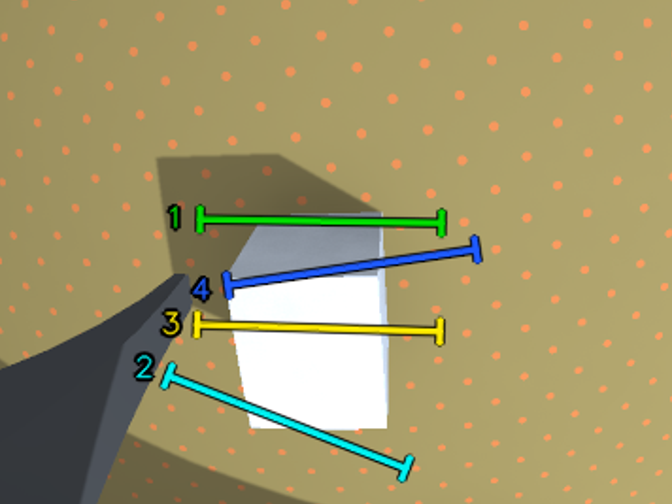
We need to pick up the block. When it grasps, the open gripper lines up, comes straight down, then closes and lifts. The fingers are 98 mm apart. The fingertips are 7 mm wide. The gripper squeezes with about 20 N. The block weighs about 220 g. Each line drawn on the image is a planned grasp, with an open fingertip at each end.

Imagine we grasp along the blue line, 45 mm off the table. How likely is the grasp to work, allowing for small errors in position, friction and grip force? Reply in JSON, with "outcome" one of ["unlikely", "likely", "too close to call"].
{"outcome": "likely"}
